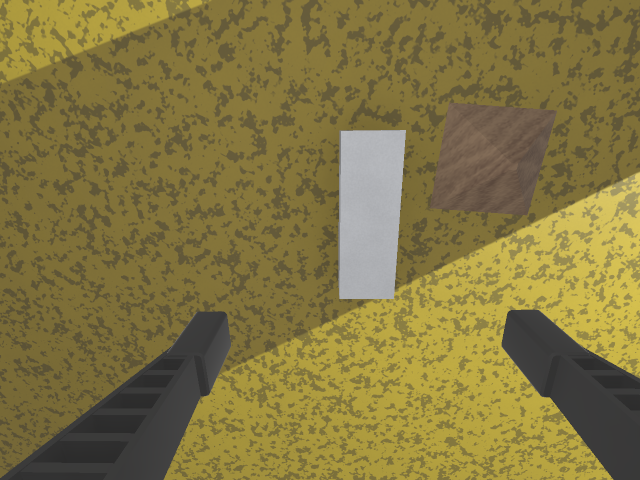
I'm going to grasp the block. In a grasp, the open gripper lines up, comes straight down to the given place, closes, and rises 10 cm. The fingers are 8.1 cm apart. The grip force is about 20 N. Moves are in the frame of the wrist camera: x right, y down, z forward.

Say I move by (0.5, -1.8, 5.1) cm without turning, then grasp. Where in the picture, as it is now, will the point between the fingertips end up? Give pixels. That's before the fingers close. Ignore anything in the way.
(360, 259)

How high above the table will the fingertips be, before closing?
0.9 cm

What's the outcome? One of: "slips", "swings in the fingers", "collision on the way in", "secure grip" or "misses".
secure grip
